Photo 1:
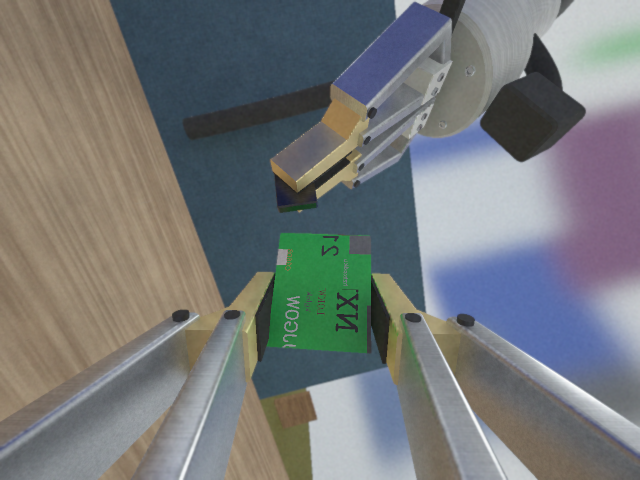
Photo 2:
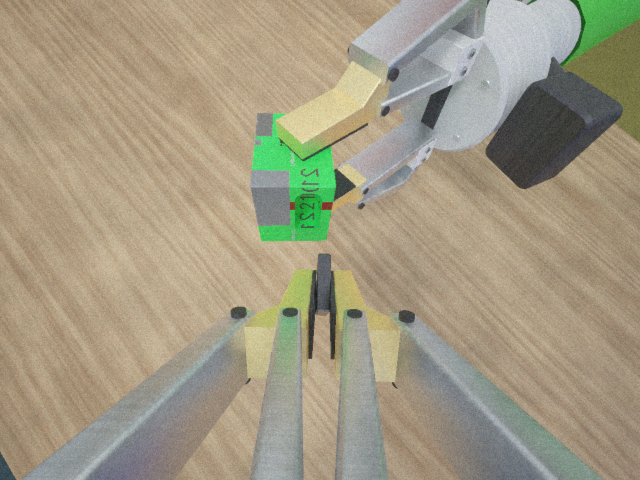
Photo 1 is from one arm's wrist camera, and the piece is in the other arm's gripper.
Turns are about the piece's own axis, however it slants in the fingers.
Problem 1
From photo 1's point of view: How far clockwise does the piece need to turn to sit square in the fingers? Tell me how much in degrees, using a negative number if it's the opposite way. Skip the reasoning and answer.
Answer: +3
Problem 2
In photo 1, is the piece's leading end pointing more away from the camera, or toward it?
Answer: Toward
